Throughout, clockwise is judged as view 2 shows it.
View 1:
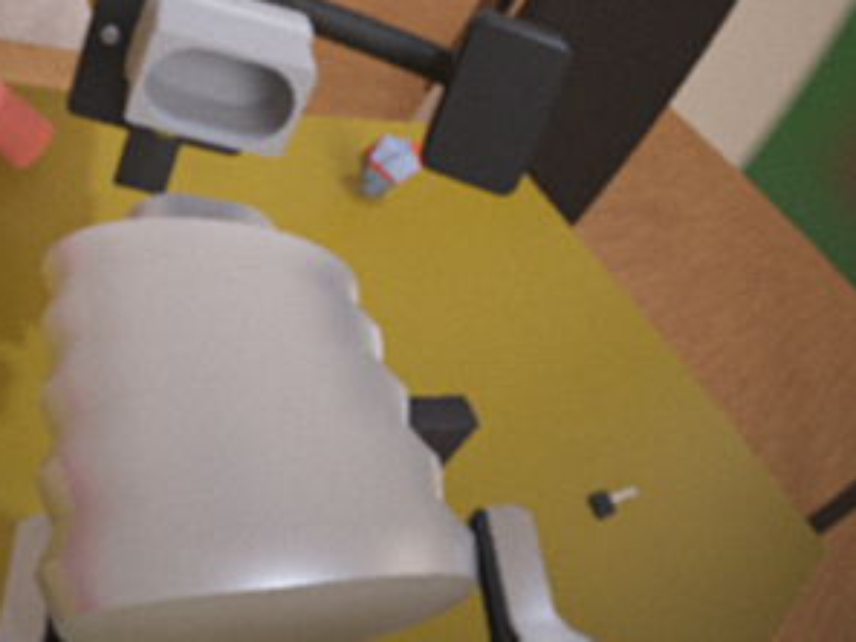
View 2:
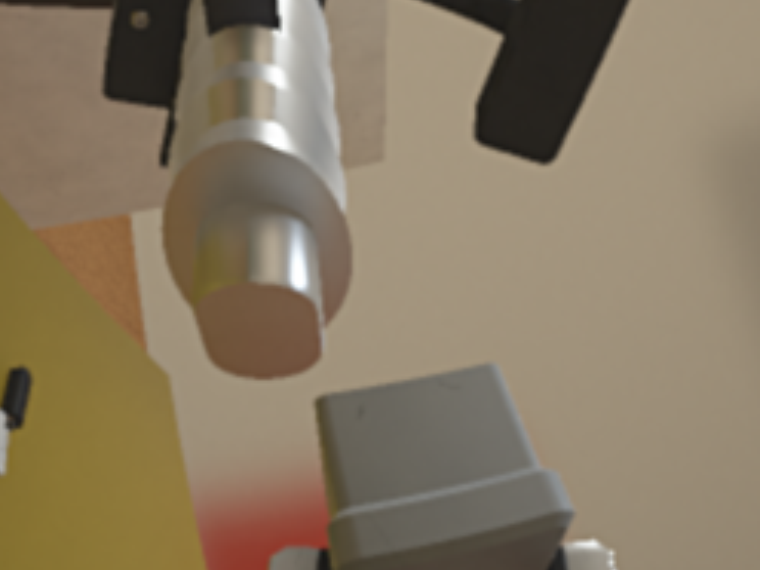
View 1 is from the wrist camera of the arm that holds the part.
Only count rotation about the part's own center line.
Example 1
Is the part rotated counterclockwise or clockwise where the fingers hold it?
Counterclockwise
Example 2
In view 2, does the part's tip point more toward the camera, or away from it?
Toward
